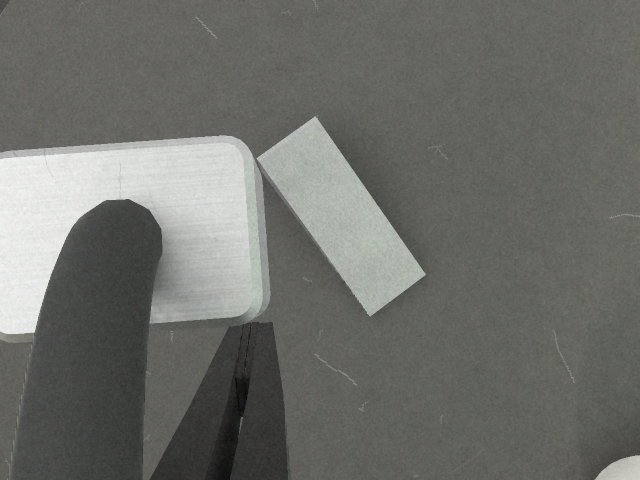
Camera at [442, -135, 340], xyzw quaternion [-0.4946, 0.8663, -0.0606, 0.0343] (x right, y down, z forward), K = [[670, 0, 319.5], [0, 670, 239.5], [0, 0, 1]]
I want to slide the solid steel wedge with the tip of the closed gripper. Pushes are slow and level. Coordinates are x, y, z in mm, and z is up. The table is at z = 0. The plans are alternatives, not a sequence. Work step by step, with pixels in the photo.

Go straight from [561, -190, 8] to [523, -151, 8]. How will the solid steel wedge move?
Center of mass: [328, 200]
Path: [295, 80] to [265, 180]
Looking along the push, its line passes 33 mm right of the center of mass.
Pushing on the right turns it counterclockwise.
Answer: It slides, and turns counterclockwise by about 25° (seen from above).

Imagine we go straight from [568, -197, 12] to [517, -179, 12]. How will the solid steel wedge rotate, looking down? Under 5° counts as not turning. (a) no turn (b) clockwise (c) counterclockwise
Center of mass: [328, 200]
Path: [299, 59] to [320, 160]
The line of the push goes through the center of mass.
That leaves almost no lever to turn it.
Answer: a
